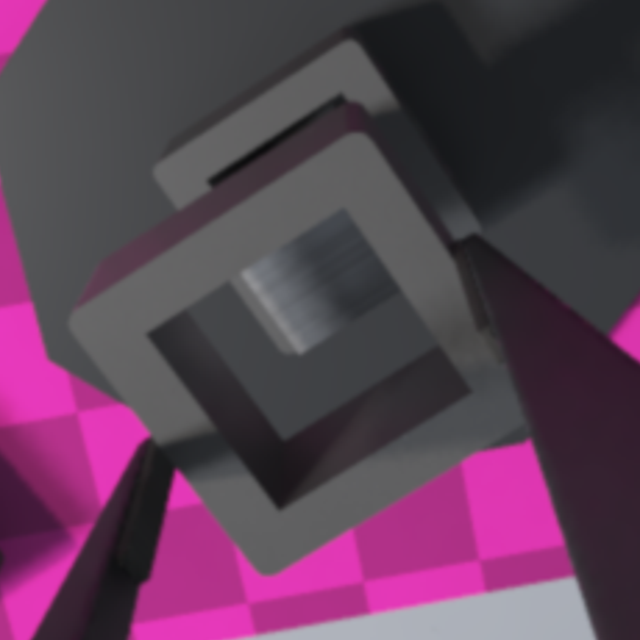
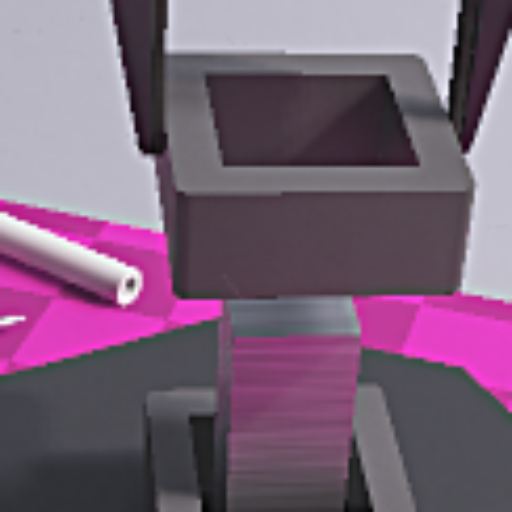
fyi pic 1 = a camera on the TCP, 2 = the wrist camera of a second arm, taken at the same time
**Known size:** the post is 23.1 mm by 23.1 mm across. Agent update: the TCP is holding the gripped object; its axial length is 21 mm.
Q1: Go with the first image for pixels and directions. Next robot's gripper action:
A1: It's lined up and straight, so push it straight on.
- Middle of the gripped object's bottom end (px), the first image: [312, 307]
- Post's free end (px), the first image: [318, 267]
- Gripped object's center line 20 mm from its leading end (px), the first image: [310, 360]
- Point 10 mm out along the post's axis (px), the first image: [317, 288]
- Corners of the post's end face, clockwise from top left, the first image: [223, 249], [337, 176], [411, 284], [299, 354]
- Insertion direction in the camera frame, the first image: [-0.03, -0.21, 0.98]
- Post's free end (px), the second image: [290, 299]
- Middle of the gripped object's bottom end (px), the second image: [301, 221]
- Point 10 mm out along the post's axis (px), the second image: [293, 254]
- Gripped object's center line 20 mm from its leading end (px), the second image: [308, 122]
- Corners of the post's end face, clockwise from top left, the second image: [221, 266], [342, 264], [362, 334], [234, 337]
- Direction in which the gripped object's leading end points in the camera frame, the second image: [-0.09, 0.79, 0.61]
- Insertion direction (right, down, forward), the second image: [-0.09, 0.79, 0.61]
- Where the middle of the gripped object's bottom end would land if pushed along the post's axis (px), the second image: [295, 299]
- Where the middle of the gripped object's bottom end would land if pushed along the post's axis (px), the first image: [312, 269]
